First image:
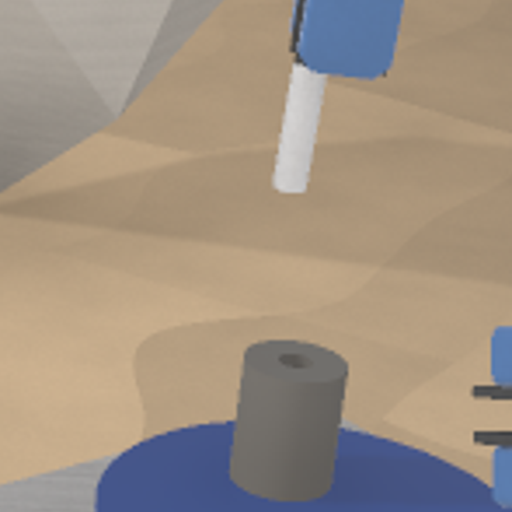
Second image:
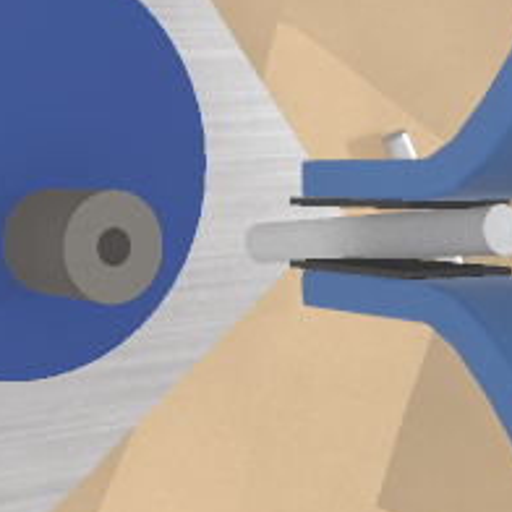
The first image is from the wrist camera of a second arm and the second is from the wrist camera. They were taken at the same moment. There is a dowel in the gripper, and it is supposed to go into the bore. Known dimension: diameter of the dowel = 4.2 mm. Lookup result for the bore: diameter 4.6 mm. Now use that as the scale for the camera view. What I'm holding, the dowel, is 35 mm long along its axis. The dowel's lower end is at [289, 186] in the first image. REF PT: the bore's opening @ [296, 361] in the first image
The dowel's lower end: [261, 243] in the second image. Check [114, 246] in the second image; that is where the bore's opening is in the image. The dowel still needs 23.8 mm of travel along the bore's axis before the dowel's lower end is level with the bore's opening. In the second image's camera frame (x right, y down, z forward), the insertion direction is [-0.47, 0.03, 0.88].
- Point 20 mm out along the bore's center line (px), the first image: [316, 214]
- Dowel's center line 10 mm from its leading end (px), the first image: [302, 111]
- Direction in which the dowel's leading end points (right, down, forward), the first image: [-0.13, 0.90, 0.42]
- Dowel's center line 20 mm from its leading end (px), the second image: [387, 236]
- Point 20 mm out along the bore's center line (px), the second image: [209, 255]
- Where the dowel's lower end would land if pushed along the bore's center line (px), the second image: [143, 234]
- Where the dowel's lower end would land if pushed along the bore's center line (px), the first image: [266, 362]

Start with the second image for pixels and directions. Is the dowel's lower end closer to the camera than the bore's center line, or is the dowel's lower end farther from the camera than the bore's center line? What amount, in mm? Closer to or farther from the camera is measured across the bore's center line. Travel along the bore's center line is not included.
3.9 mm farther

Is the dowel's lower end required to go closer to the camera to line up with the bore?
Yes

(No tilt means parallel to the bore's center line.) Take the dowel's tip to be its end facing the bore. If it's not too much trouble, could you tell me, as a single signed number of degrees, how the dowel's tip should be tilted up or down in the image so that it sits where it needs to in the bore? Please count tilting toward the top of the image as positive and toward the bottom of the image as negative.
+4°

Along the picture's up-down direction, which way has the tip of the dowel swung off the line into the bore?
Downward

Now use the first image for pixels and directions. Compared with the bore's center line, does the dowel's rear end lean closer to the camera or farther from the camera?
Closer

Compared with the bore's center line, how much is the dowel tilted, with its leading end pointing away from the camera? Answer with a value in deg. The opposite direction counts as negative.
4
